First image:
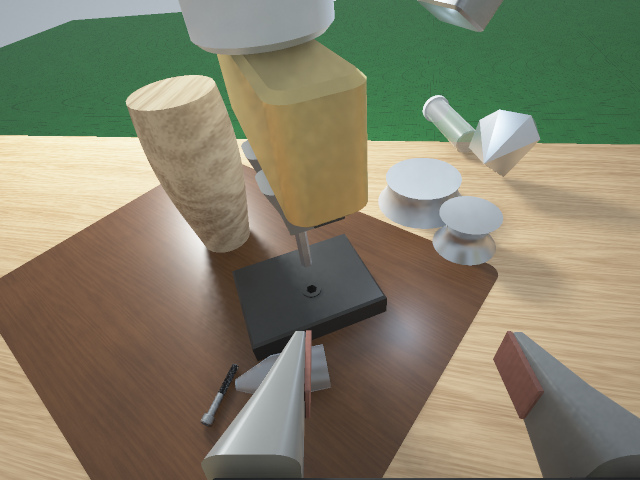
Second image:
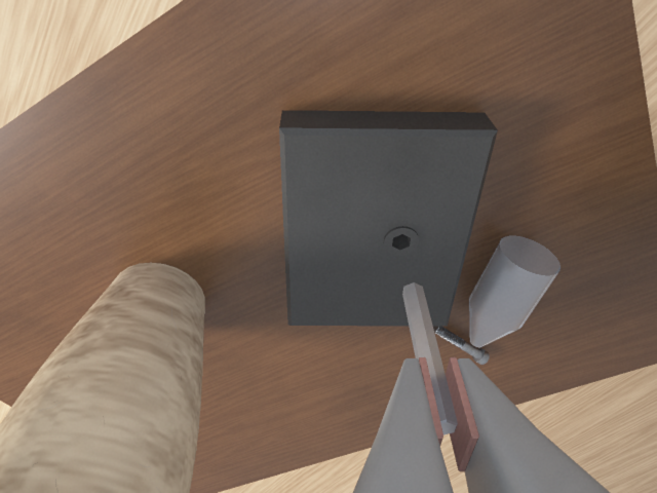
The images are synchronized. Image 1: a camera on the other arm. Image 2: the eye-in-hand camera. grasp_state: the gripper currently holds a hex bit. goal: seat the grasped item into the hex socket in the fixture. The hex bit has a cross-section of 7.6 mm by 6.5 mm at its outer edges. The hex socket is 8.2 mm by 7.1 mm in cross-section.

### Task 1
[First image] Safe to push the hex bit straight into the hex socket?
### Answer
Yes. It's lined up and straight, so slide it straight in.
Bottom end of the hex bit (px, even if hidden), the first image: [306, 263]
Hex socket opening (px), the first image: [311, 289]
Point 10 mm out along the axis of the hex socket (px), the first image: [309, 280]
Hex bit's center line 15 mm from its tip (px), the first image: [303, 248]
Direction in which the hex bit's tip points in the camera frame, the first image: [0.11, 0.72, 0.69]
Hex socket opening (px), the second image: [401, 242]
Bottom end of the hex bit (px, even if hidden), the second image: [412, 289]
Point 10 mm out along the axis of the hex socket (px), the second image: [405, 258]
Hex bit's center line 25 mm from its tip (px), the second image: [425, 345]
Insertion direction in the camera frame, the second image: [-0.01, -0.60, 0.80]
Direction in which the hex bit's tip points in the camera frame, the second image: [-0.01, -0.61, 0.79]
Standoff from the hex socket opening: 27.3 mm
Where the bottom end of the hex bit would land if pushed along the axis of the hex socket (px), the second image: [401, 242]
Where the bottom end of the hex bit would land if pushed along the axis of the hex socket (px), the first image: [311, 289]
